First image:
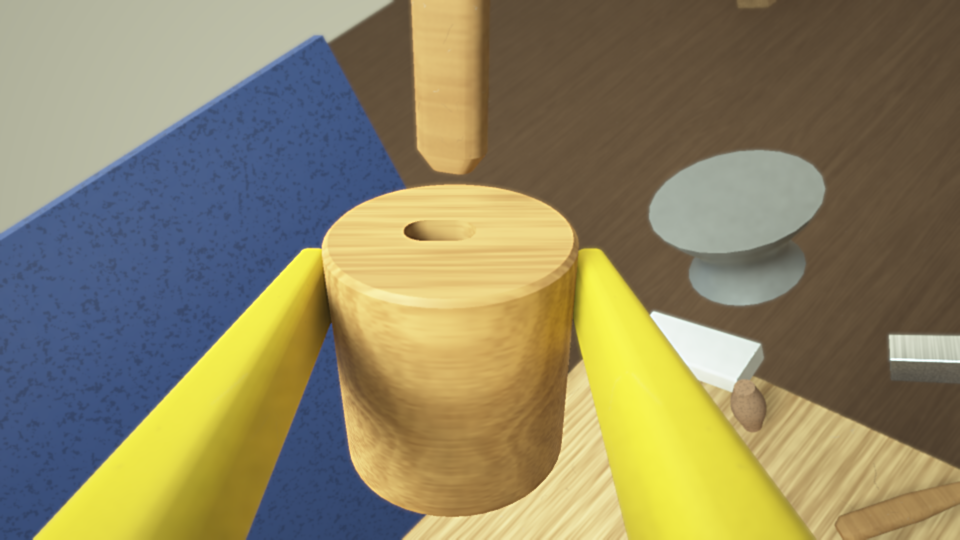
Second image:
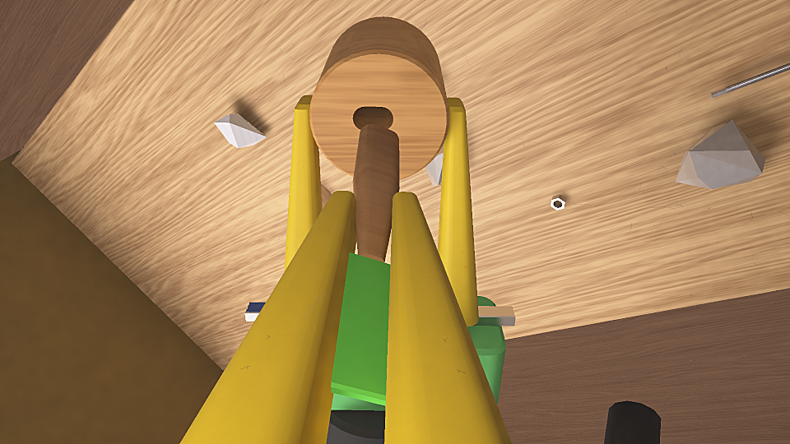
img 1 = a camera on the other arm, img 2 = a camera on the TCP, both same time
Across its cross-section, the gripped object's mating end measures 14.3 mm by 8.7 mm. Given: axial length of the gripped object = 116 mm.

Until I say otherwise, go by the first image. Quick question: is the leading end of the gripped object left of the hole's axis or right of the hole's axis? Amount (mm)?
Right, 2.9 mm
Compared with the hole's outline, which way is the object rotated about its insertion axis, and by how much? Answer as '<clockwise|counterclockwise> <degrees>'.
clockwise 20
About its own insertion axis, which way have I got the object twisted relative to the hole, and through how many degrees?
Clockwise, through 20 degrees.
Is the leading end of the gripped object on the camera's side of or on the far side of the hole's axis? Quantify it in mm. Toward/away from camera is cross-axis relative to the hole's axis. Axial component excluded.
Camera's side, 0.2 mm
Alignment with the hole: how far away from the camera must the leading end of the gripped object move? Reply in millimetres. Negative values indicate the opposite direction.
0.2
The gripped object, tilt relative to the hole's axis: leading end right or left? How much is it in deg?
Left, 1°
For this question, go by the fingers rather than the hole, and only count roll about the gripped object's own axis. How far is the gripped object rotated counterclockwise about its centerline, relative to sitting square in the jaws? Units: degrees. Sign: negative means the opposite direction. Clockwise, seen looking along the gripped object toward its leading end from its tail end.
-20
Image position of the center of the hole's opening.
(439, 230)
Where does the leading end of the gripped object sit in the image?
(452, 168)
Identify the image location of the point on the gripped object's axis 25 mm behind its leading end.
(450, 38)
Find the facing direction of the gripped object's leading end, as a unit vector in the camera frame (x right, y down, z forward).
[-0.01, 0.86, 0.51]
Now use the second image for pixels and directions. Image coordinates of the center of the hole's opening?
(373, 118)
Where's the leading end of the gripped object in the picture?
(379, 133)
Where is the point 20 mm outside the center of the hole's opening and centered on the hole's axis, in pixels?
(370, 140)
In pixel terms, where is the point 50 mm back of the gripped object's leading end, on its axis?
(374, 205)
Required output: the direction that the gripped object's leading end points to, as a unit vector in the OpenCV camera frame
[0.00, -0.54, 0.84]
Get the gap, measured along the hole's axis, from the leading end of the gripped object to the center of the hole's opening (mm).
13.9 mm
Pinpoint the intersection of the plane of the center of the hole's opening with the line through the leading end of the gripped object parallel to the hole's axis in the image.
(380, 119)
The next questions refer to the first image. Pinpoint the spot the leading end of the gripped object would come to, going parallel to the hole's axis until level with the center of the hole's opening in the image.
(453, 230)
